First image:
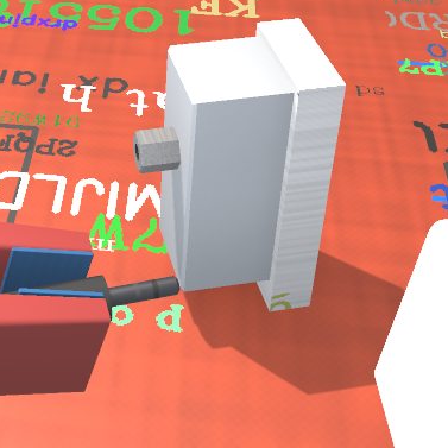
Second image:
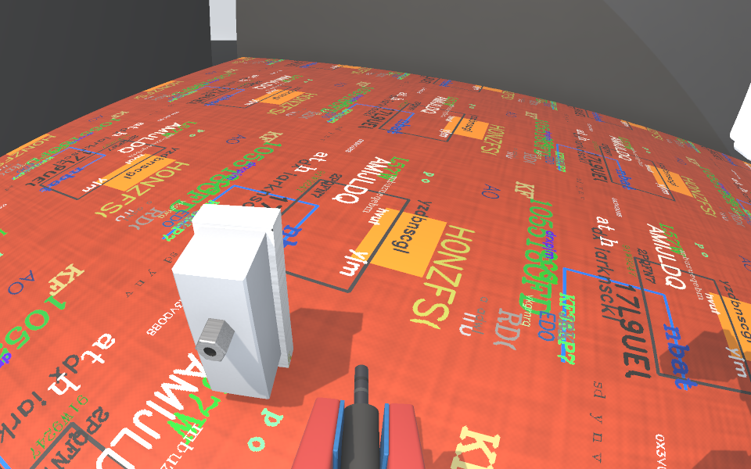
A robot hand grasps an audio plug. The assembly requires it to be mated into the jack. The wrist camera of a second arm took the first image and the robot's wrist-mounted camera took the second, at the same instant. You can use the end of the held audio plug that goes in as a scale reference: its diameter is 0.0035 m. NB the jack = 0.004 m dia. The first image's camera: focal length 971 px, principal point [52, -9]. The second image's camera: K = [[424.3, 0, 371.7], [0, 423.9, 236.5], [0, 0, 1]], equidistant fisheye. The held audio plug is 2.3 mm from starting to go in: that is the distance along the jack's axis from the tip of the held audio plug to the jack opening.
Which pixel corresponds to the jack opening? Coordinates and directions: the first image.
[137, 152]

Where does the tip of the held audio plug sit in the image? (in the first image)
[177, 284]

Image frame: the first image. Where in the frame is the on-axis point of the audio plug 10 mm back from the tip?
[126, 294]

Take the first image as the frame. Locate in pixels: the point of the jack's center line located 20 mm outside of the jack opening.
[51, 162]

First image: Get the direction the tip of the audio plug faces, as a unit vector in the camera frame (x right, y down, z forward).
[0.98, -0.13, 0.17]

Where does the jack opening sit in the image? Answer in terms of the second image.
[209, 351]

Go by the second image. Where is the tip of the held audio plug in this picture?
[361, 367]

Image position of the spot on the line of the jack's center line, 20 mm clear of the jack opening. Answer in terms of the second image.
[187, 409]

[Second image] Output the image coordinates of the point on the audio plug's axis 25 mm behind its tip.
[360, 453]

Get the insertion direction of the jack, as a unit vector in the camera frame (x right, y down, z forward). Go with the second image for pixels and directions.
[0.05, -0.56, 0.83]

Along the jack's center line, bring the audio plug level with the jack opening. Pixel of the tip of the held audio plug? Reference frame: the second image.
[362, 360]

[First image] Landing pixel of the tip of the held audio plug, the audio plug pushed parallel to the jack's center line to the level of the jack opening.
[189, 283]

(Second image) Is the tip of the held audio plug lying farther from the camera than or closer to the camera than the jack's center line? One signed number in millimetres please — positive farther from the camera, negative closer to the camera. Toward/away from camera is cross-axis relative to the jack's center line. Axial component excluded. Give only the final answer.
-14.4

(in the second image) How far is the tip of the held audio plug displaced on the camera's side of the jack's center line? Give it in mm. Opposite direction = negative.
14.4

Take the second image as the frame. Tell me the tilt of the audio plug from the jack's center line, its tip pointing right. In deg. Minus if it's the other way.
-3

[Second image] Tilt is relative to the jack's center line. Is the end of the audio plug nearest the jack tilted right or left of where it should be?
left
